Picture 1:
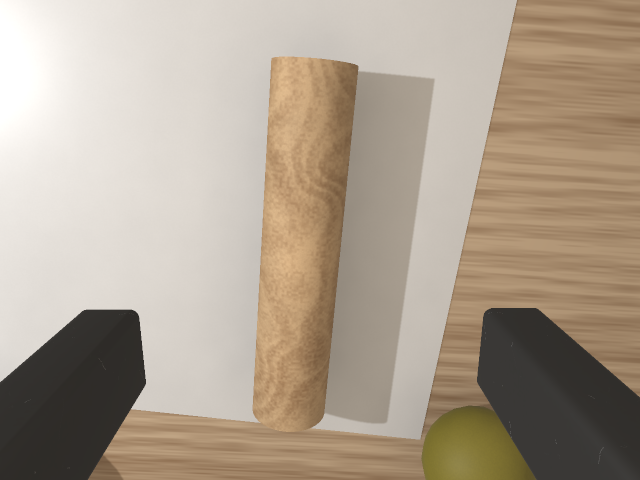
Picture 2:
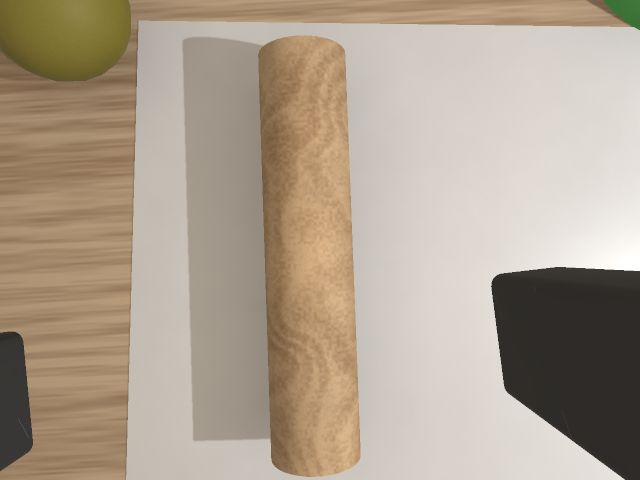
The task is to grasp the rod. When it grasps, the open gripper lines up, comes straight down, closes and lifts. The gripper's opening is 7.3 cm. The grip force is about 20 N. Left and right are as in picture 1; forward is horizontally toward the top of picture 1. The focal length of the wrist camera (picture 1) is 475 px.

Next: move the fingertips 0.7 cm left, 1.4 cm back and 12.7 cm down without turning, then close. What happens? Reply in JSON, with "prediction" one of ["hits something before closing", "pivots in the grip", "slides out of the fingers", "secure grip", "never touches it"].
{"prediction": "secure grip"}

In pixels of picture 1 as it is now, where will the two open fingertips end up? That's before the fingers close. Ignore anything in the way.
[221, 248] and [372, 248]

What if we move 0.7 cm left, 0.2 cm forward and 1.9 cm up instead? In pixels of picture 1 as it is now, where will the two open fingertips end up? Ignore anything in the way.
[66, 390] and [478, 387]

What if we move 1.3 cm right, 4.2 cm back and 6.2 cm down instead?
[248, 369] and [446, 367]

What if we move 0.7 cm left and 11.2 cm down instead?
[215, 227] and [379, 227]

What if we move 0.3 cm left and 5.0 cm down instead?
[189, 273] and [417, 272]
